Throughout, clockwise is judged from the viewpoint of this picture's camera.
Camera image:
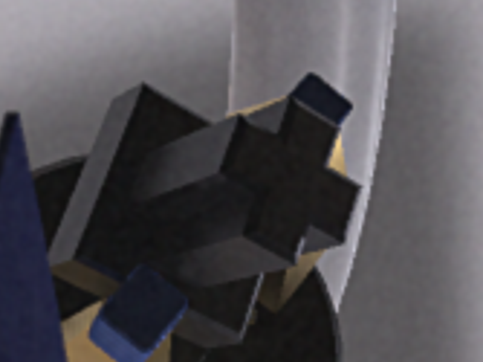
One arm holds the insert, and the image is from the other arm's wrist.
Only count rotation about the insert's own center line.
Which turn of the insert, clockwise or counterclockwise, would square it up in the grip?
Clockwise
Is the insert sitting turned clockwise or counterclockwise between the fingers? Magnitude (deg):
Counterclockwise, 20 degrees
